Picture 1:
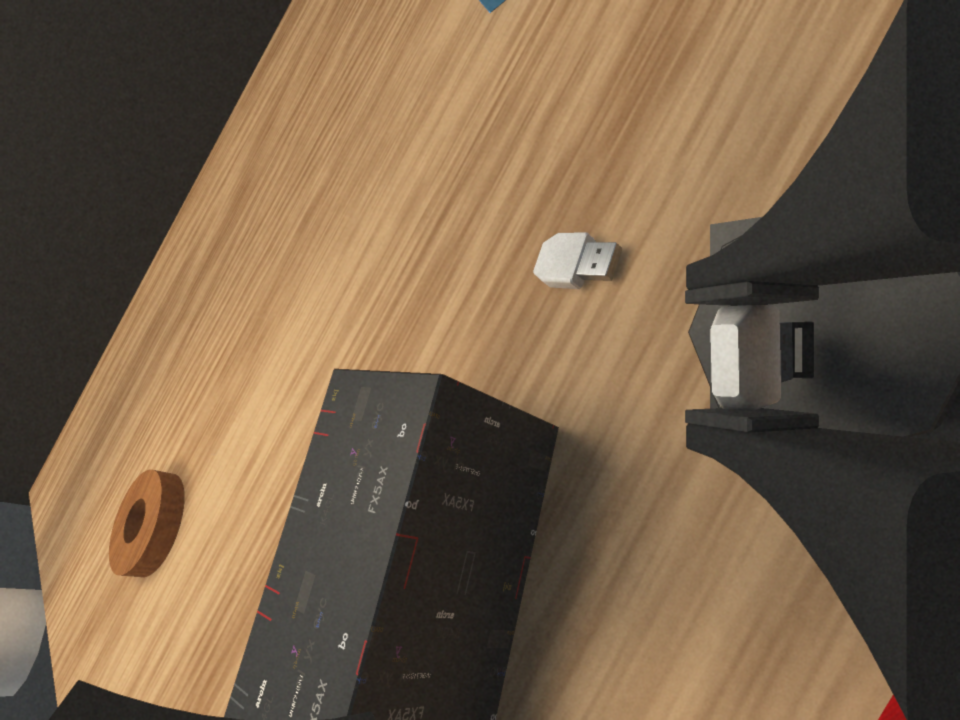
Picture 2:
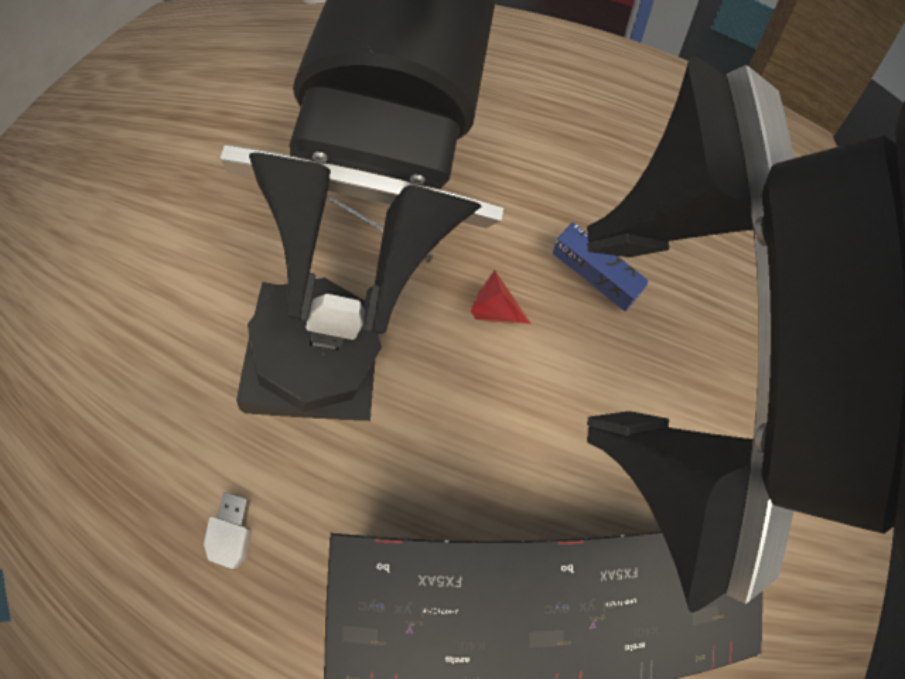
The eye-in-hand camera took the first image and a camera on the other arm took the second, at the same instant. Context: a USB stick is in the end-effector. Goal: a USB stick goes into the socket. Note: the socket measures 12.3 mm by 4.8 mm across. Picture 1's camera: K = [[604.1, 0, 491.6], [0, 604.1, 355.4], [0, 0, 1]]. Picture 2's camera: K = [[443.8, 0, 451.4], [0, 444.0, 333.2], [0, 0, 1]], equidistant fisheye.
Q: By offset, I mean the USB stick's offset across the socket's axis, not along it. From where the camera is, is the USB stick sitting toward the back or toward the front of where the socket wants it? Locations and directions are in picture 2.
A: front
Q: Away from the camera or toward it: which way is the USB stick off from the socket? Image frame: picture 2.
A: toward
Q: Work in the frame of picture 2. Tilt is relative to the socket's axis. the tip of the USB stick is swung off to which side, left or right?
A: left
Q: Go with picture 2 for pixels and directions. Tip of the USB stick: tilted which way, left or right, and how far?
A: 4° to the left
